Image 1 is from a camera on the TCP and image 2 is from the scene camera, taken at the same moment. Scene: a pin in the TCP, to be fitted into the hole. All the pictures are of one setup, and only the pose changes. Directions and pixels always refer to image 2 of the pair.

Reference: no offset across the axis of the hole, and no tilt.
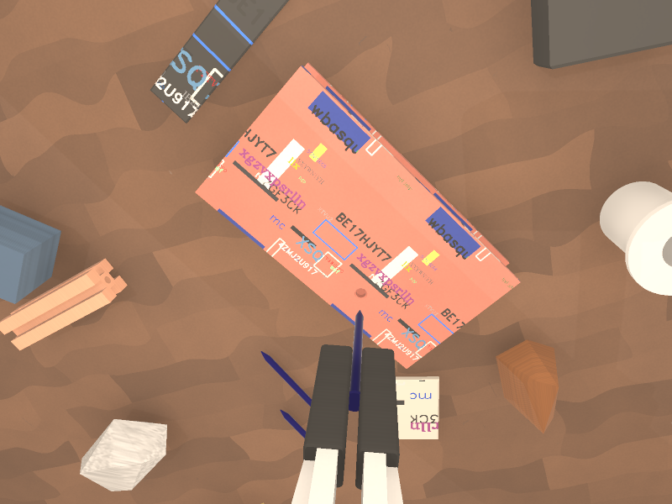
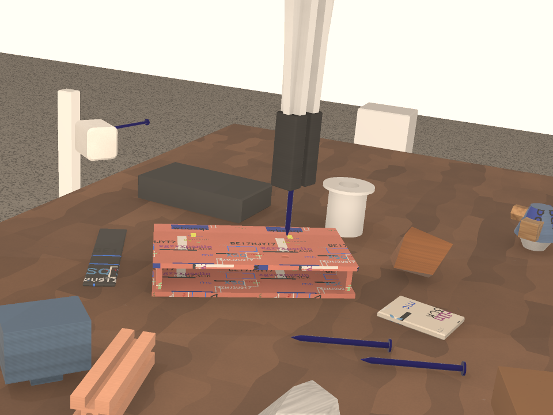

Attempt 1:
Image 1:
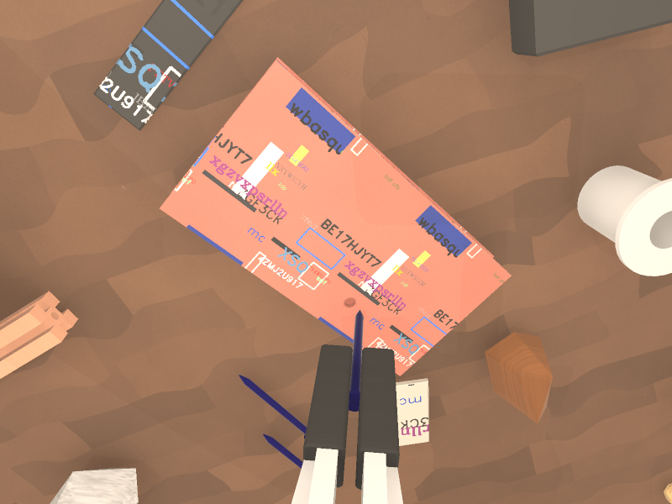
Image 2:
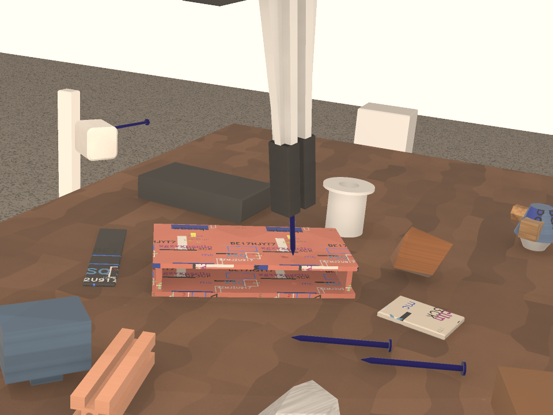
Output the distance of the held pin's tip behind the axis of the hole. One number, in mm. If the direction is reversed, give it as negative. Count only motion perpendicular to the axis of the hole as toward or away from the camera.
1.2
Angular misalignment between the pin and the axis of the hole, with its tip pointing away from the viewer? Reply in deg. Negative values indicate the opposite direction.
7
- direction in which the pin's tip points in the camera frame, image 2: [0.03, 0.90, 0.44]

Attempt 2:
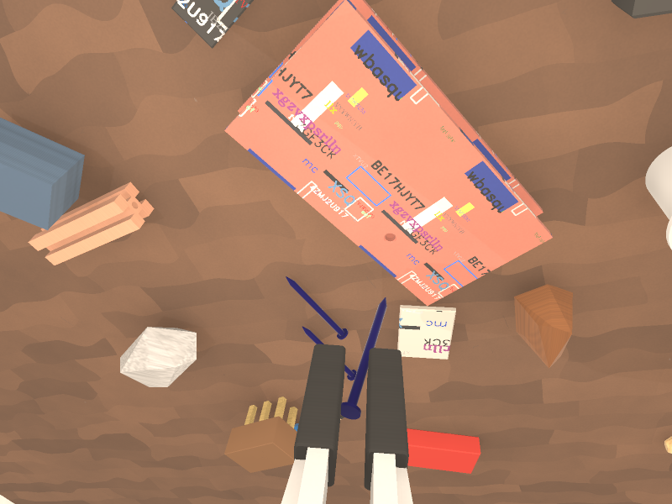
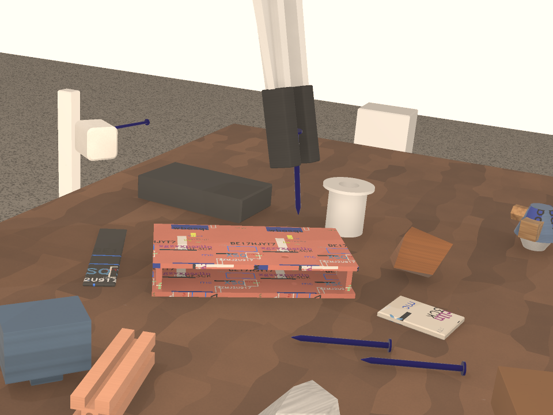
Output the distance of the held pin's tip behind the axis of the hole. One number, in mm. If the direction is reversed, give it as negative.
-3.9
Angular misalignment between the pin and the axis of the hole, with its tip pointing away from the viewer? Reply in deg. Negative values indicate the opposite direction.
8
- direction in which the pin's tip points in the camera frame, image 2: [0.04, 0.89, 0.45]

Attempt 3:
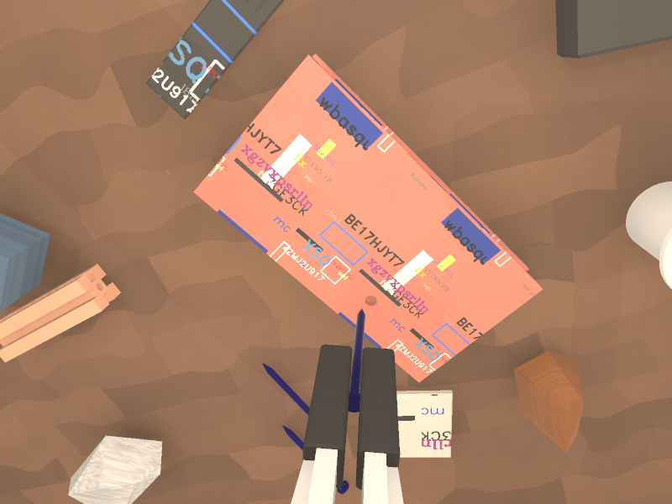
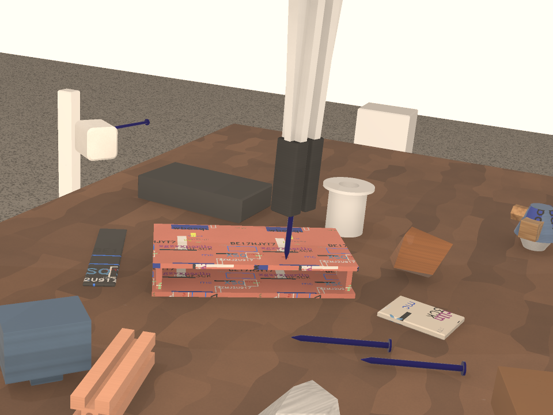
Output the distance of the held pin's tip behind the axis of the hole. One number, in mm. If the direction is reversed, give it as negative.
-4.4
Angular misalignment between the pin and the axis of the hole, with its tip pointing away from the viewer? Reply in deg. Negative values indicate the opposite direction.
2
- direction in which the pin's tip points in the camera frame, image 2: [-0.10, 0.93, 0.36]
